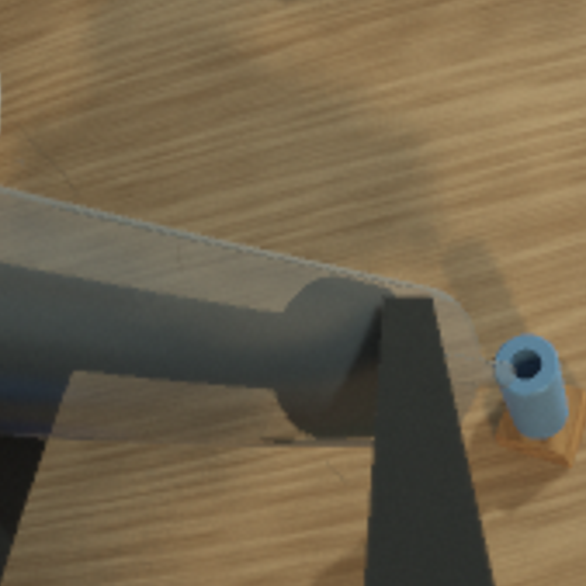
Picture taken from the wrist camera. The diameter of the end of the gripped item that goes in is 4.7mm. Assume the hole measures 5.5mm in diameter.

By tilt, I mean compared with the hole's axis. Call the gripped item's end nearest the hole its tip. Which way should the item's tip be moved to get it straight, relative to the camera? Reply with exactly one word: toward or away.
toward
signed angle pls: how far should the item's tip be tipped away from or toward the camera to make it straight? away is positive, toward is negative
-7°
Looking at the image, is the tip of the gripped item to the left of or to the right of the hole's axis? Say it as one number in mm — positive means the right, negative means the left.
-3.6
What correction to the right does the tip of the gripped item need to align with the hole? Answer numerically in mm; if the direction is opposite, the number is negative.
+3.6
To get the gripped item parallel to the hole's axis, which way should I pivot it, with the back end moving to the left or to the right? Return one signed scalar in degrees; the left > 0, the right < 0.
-29
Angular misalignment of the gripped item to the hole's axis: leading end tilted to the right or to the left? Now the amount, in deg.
right, 29°
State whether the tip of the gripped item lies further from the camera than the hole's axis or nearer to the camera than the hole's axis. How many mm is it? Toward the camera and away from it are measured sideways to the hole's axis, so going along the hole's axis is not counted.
nearer, 4.3 mm
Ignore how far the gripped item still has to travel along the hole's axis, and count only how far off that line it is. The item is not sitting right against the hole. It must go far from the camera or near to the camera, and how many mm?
Far from the camera, by 4.3 mm.
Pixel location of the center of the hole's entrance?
[525, 364]
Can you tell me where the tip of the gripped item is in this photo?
[505, 374]
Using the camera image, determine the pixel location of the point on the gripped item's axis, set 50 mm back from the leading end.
[264, 349]
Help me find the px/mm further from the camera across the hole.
5.5
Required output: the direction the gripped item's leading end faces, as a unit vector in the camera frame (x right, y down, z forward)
[0.62, 0.22, 0.75]
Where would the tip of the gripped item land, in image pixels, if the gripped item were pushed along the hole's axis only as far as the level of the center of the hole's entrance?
[512, 393]
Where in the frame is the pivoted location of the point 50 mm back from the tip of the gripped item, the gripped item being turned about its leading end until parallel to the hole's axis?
[445, 213]
